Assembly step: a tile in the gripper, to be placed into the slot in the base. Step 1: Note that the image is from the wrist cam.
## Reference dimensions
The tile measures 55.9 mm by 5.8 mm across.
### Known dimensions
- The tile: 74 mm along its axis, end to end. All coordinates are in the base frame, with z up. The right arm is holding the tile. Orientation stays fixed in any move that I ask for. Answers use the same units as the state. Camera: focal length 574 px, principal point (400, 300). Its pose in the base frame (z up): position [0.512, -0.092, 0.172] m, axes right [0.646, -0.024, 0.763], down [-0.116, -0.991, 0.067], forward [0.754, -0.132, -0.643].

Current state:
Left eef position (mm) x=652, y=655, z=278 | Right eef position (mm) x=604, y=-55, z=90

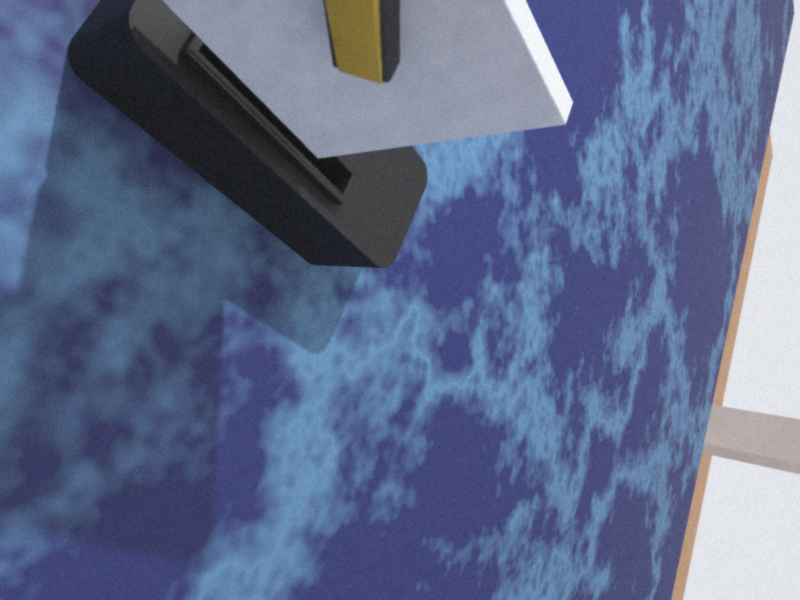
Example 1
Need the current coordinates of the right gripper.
x=604, y=-55, z=90
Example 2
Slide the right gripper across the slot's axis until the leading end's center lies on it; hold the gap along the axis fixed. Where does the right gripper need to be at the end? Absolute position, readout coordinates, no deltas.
x=620, y=-63, z=90
